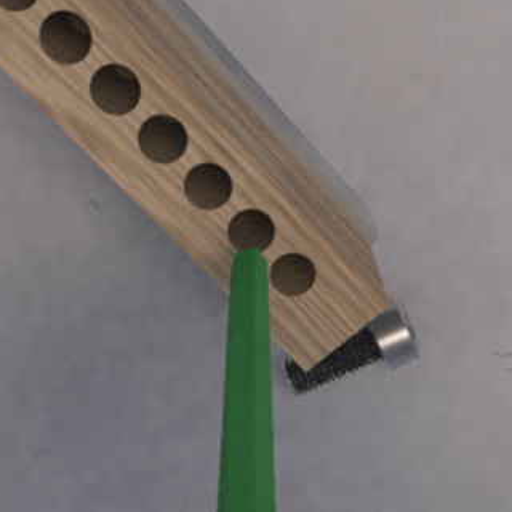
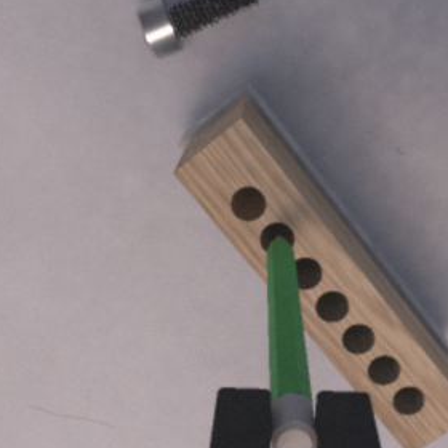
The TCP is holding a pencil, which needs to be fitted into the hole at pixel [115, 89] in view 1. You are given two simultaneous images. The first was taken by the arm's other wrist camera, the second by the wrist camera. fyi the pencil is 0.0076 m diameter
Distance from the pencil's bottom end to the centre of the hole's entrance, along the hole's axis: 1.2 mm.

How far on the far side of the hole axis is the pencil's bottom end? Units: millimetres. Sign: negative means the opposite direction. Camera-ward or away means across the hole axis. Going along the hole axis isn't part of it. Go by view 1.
+25

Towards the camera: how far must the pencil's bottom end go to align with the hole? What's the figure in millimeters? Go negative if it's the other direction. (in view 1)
+25
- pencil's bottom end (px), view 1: (249, 239)
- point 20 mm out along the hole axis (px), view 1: (103, 113)
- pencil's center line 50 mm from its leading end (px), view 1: (248, 342)
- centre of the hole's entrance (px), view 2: (358, 339)
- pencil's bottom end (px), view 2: (278, 236)
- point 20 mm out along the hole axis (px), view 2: (365, 366)
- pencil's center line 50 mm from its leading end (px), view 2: (283, 295)
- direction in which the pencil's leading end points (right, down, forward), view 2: [-0.01, -0.37, 0.93]
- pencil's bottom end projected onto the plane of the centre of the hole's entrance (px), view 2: (278, 235)
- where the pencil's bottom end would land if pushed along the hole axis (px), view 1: (249, 237)
